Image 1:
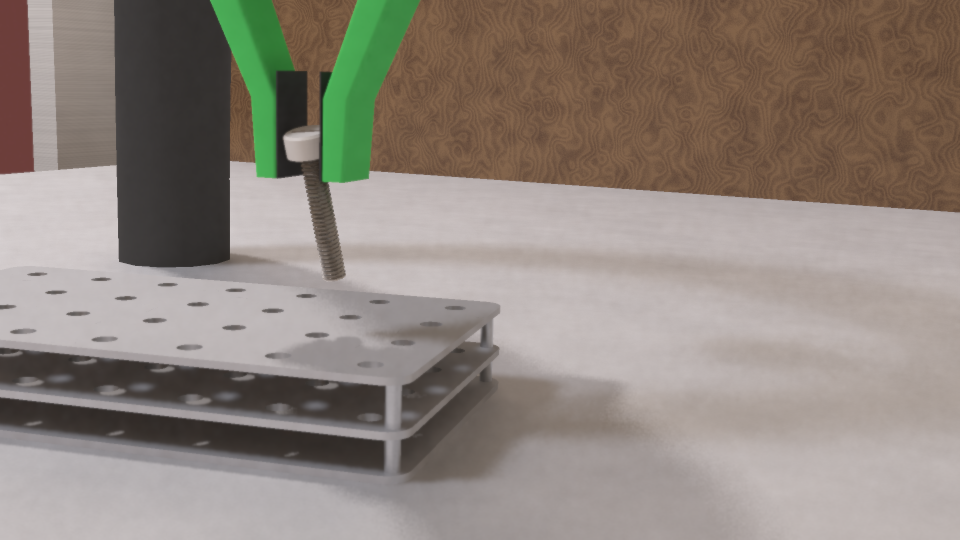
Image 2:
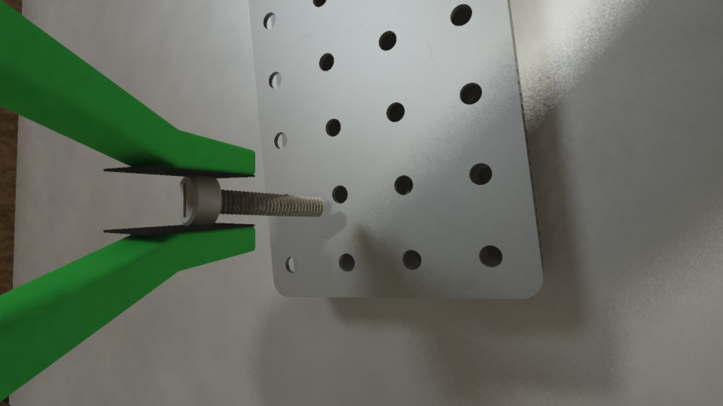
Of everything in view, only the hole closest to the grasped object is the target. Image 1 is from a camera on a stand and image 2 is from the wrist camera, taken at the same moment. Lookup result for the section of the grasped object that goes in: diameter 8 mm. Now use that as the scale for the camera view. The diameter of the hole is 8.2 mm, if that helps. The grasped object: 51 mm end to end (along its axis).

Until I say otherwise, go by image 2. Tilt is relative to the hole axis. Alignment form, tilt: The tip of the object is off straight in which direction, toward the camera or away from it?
The tip is off straight by 15° toward the camera.
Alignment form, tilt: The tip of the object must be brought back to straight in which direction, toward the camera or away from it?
The tip must be brought back 15° away from the camera.
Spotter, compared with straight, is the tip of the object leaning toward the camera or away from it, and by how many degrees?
Toward the camera, 15°
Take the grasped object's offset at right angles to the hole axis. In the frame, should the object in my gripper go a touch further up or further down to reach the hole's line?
up
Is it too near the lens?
Yes
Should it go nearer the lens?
No
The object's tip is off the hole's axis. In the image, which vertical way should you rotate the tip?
Up
